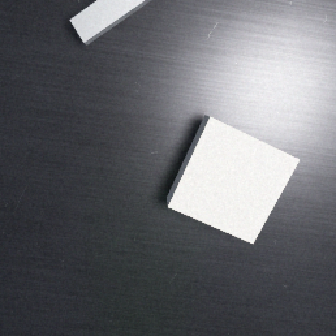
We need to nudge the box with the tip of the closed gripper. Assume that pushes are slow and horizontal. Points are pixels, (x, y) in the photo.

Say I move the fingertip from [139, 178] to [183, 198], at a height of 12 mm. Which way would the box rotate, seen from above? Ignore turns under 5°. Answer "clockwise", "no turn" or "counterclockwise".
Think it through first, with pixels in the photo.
In the photo, it goes mostly right.
The center of mass is at [229, 179].
The push's line passes below the center of mass.
Pushing right, below the center of mass, turns it counterclockwise.
Answer: counterclockwise
